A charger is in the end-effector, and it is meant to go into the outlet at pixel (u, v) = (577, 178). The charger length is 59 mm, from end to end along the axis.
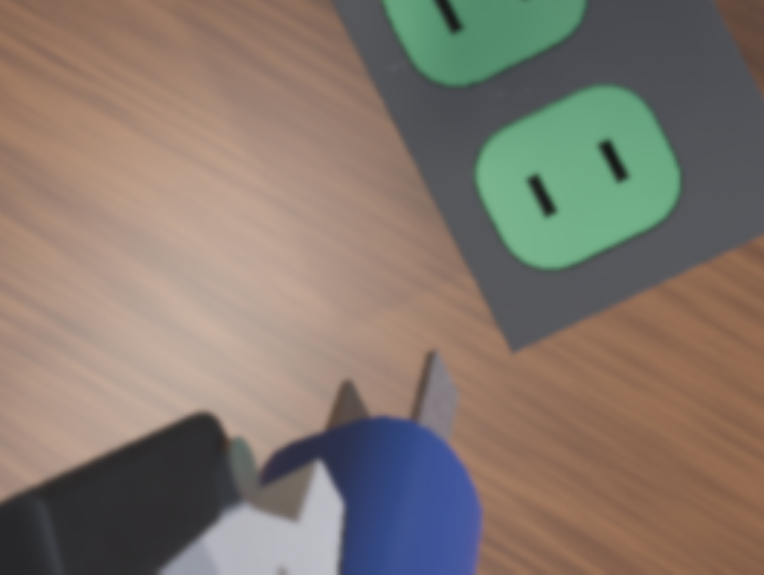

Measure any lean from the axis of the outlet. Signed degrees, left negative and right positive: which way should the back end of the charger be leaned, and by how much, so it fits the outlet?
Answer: +9.5°
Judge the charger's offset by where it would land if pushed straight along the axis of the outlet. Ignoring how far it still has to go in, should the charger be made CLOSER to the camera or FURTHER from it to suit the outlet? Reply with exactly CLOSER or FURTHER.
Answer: CLOSER
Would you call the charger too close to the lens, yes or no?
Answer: No
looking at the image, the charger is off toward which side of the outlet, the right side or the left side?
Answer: the left side
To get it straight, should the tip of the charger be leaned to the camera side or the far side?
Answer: Lean it 3.2° to the far side.
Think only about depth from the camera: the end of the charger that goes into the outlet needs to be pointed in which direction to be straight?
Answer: Away from the camera
